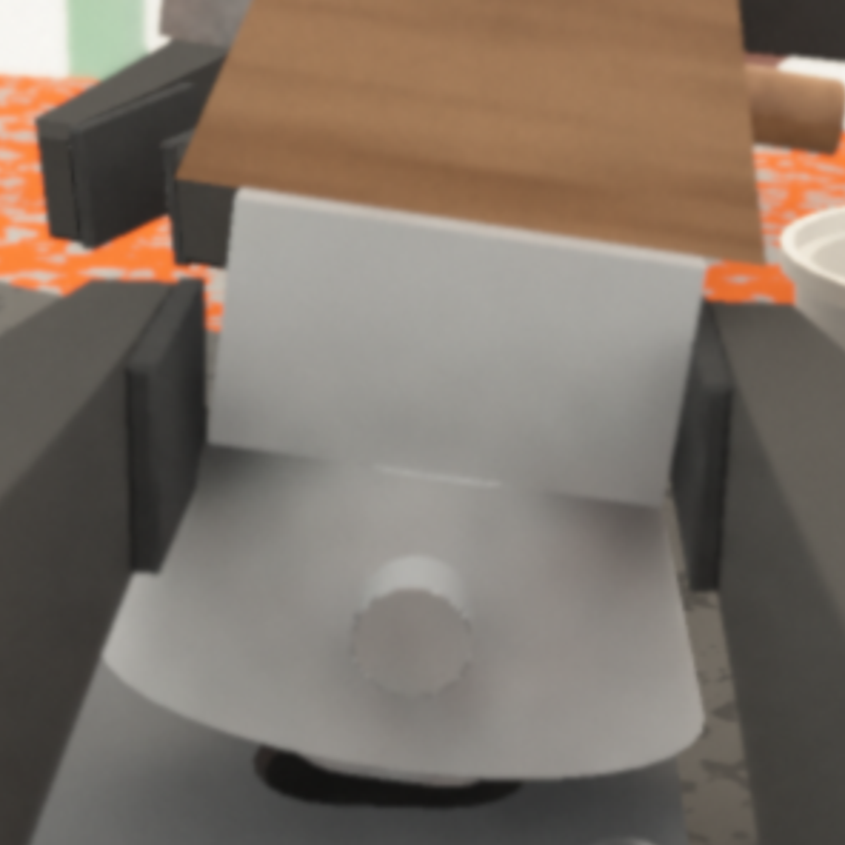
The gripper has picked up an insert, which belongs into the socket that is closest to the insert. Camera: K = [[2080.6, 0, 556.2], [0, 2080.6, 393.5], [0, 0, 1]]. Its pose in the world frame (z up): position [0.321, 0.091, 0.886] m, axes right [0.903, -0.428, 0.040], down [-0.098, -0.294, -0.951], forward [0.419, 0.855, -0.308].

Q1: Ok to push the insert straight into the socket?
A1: Not yet. Swing the insert's back end 6.7° left, pivoting on its lower end. Then push it straight in.
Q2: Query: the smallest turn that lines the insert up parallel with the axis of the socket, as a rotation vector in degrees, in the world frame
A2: [-3, -6, 0]
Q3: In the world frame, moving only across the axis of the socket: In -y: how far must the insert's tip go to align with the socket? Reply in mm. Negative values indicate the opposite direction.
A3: 0
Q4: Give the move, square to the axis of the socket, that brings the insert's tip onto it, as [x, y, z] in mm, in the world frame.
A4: [-0.1, -0.2, 0.0]
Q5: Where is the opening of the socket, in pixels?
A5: [394, 761]
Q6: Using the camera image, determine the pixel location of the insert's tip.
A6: [394, 748]
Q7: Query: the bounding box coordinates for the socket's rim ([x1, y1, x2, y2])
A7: [265, 723, 521, 802]
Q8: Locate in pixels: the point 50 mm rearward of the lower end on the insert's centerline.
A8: [479, 177]
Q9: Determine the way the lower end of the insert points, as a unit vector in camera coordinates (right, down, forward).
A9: [-0.16, 0.94, 0.31]
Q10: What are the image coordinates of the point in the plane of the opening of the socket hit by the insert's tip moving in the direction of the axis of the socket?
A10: [394, 760]
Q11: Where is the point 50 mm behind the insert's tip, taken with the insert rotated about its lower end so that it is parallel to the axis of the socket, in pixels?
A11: [404, 170]
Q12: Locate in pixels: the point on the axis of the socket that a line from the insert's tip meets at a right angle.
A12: [394, 749]
